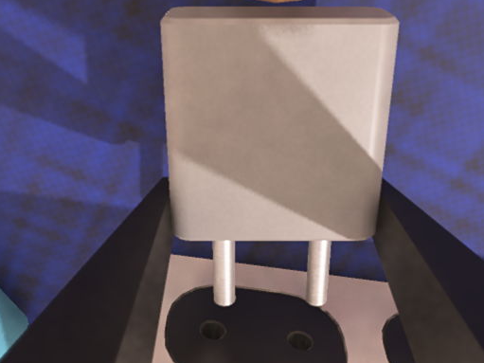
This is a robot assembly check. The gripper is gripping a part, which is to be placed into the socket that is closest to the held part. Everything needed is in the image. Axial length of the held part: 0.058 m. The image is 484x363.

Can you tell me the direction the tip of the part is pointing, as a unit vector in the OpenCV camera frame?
[0.00, 0.90, 0.44]

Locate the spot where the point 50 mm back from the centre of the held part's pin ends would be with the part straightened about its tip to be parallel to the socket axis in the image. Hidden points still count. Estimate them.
[325, 70]

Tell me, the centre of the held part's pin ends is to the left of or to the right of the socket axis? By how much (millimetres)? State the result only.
Right, 1.1 mm

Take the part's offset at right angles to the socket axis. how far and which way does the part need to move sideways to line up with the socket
1.1 mm left

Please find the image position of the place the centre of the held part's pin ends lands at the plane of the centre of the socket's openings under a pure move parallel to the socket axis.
[262, 332]

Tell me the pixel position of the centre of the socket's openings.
[256, 335]

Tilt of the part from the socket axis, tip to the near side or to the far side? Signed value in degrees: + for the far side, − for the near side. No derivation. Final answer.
-5

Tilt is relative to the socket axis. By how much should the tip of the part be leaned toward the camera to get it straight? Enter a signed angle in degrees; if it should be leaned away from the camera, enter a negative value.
-5°

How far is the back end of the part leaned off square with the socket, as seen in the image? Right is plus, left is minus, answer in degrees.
-10°

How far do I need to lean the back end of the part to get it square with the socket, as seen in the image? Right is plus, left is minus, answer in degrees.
10°

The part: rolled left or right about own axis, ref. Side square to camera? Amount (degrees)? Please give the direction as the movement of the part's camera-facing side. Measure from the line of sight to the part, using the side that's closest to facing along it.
Right, 4°

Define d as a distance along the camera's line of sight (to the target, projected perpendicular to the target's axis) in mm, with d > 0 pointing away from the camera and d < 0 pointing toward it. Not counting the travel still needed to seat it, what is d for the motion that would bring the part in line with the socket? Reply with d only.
-1.4

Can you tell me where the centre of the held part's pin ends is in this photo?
[270, 301]
